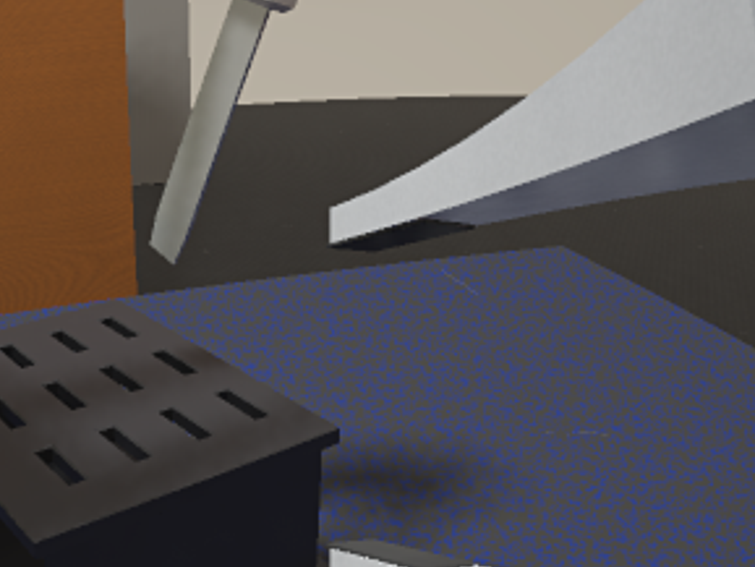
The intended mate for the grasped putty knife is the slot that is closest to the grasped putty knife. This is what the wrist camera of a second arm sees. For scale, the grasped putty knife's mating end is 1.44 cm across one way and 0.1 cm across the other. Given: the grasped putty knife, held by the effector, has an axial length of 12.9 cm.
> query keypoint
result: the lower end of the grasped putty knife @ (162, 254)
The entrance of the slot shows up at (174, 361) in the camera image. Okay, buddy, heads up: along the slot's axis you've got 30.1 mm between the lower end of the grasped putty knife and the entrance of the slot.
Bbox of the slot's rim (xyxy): [150, 348, 198, 374]
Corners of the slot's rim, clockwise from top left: (150, 352), (163, 348), (198, 370), (185, 374)
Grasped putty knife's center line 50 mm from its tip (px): (227, 68)
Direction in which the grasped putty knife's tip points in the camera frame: [-0.33, 0.85, 0.42]
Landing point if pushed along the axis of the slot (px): (166, 362)
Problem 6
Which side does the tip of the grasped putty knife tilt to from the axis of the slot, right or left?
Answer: Left
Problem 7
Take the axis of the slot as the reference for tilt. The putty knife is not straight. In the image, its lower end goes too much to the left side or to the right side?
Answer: left
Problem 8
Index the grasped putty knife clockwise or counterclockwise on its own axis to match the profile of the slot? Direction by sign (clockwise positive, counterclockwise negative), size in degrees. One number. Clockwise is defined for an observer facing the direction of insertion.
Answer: 0
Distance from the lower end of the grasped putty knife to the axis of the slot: 0.0020 m
